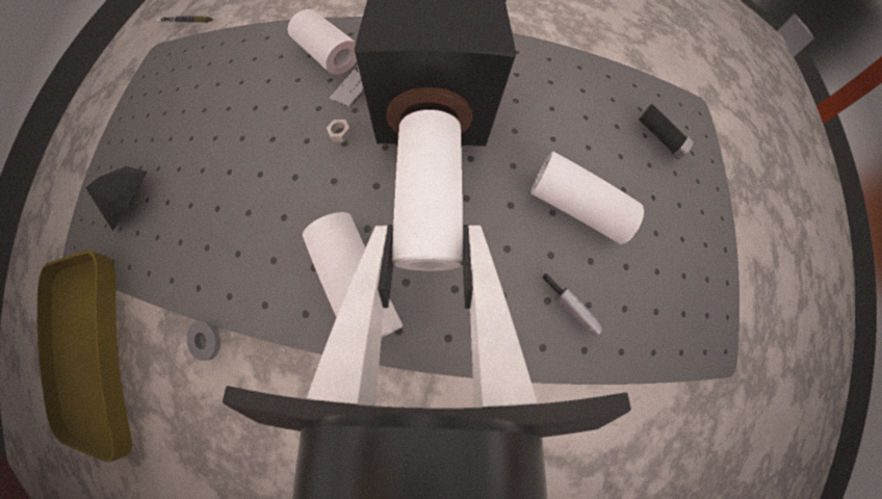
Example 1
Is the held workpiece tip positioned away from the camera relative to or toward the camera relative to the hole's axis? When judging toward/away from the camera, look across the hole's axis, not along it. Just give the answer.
toward

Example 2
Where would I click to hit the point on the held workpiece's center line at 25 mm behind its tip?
[428, 177]

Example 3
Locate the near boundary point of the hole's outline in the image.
[429, 102]

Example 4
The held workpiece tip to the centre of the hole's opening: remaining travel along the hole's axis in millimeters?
10.6 mm

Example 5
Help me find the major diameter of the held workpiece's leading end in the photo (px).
61 px

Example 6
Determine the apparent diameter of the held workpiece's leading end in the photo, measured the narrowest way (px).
33 px

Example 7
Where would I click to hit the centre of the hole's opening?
[429, 120]

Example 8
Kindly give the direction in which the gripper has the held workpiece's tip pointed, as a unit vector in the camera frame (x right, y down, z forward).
[0.00, -0.97, 0.23]

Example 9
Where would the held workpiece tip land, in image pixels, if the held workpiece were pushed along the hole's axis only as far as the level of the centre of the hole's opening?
[430, 109]

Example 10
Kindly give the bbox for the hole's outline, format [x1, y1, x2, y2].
[400, 102, 458, 135]

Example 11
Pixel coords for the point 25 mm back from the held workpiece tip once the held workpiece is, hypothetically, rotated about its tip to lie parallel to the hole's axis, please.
[428, 177]

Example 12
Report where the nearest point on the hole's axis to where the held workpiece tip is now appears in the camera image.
[428, 137]

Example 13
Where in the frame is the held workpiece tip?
[430, 128]
